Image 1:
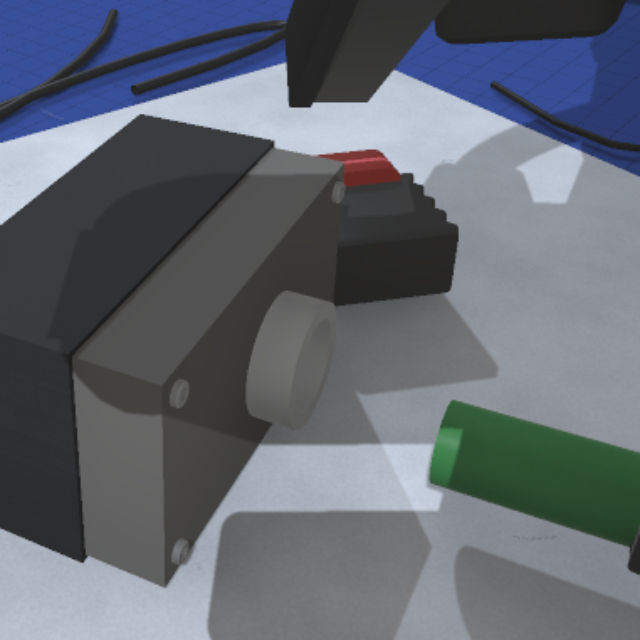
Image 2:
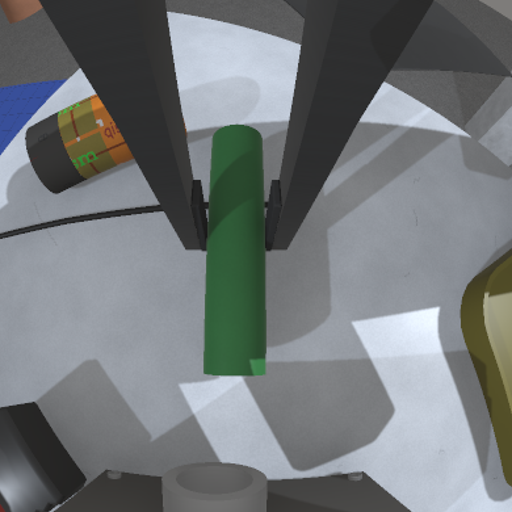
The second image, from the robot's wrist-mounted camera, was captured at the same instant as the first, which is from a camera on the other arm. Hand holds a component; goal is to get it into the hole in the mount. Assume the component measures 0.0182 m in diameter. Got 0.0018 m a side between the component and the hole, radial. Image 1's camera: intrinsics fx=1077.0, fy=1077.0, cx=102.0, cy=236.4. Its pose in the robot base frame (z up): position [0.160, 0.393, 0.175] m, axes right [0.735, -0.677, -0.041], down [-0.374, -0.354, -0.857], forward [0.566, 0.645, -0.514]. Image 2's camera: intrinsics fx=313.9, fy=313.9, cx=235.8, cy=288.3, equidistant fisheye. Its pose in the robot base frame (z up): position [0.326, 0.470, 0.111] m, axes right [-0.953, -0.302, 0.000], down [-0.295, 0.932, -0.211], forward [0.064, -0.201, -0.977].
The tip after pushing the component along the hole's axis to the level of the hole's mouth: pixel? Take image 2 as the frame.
(234,472)
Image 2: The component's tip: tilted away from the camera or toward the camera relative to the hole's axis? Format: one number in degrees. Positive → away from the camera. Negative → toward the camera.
+1
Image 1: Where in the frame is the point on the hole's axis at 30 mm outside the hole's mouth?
(448,406)
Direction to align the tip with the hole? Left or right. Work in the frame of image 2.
left
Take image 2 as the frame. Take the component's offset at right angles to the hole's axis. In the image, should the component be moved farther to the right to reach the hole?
No
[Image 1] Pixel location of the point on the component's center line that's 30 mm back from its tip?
(595,487)
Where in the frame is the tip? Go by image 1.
(442,441)
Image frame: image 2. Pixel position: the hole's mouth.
(214,478)
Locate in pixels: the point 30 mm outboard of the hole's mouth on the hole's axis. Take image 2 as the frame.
(214,377)
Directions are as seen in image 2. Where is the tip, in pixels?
(234,373)
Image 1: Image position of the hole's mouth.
(314,366)
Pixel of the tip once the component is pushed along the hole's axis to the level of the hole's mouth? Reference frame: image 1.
(303,398)
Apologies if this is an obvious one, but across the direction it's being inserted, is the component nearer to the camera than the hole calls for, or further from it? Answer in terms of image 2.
further
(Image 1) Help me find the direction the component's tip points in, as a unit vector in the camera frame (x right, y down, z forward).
[-0.86, -0.22, 0.46]
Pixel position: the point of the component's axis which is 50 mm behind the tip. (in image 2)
(236,213)
